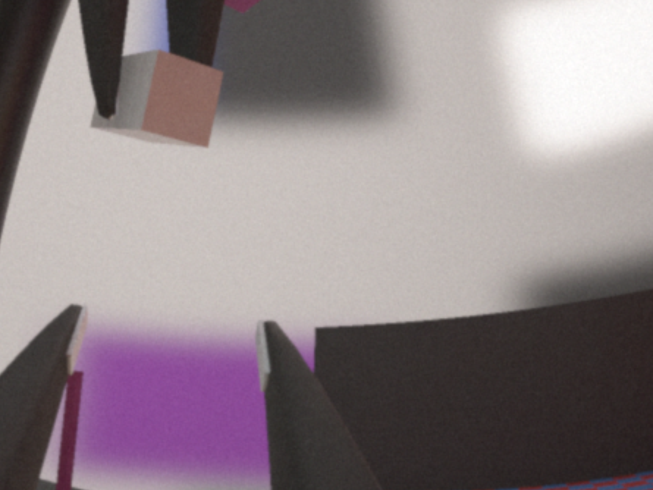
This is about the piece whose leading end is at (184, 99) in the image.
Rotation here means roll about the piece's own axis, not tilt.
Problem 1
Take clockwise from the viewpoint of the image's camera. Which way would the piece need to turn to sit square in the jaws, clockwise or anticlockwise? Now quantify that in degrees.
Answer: clockwise, 3°

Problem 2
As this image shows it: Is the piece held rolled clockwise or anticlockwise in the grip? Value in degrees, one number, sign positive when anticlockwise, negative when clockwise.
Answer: 3

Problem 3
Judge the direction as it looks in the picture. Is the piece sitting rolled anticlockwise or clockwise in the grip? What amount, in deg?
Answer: anticlockwise, 3°
